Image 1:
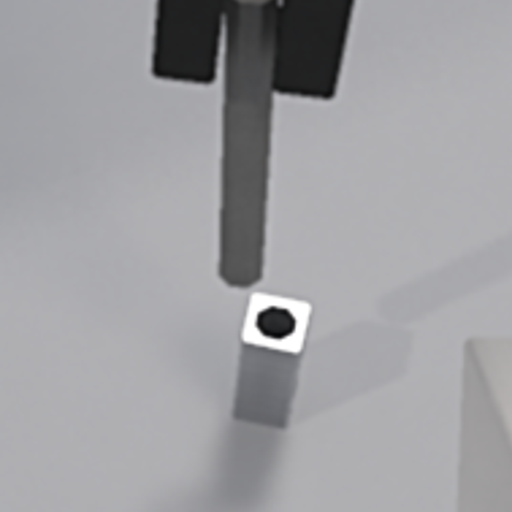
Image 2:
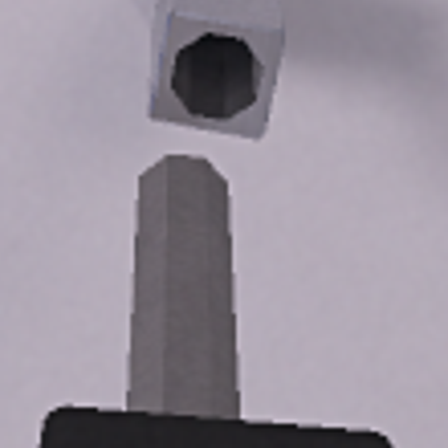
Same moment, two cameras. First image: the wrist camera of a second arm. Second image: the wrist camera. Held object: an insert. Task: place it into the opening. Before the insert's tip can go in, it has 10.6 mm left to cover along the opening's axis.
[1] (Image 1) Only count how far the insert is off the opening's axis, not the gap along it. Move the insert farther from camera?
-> No
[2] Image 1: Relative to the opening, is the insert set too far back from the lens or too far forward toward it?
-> Too far back from the lens, 2 mm.
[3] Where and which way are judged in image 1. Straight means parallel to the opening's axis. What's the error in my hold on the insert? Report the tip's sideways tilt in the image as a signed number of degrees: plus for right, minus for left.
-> 3°
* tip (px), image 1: (241, 270)
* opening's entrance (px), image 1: (276, 322)
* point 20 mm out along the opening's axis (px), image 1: (286, 253)
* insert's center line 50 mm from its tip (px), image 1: (249, 66)
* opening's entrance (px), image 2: (216, 77)
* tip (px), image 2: (182, 196)
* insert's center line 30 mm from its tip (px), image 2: (182, 380)
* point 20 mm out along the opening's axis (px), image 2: (221, 160)
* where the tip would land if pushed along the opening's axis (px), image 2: (182, 150)
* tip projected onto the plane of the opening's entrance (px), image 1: (236, 306)
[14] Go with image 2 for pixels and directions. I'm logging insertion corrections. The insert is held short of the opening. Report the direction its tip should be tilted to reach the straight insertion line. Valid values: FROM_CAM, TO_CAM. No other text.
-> FROM_CAM
